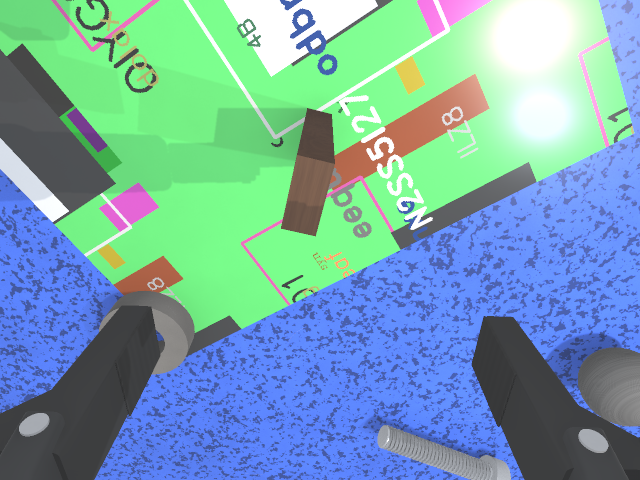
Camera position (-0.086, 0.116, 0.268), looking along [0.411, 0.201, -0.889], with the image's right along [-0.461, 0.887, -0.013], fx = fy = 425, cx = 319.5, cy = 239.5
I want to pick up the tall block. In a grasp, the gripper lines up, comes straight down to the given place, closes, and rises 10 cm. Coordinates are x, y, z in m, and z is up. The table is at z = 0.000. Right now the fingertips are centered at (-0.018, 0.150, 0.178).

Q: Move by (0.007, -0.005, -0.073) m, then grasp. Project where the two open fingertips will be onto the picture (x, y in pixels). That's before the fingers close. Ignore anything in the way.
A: (201, 228) and (404, 234)

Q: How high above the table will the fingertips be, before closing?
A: 0.105 m

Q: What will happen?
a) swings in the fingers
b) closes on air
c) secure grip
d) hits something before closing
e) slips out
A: b

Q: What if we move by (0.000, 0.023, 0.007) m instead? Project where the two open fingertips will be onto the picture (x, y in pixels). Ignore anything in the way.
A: (231, 380) and (555, 390)

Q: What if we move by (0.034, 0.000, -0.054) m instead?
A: (177, 304) and (386, 311)
